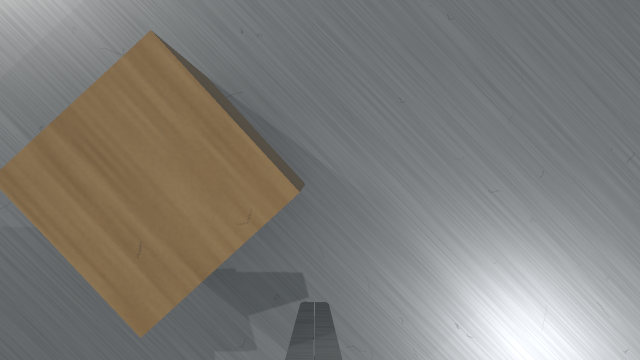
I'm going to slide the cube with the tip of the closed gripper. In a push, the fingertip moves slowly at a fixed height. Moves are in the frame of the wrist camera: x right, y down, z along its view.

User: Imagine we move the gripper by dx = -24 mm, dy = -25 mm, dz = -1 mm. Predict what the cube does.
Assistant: It slides along with almost no turn.

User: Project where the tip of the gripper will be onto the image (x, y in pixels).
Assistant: [232, 222]
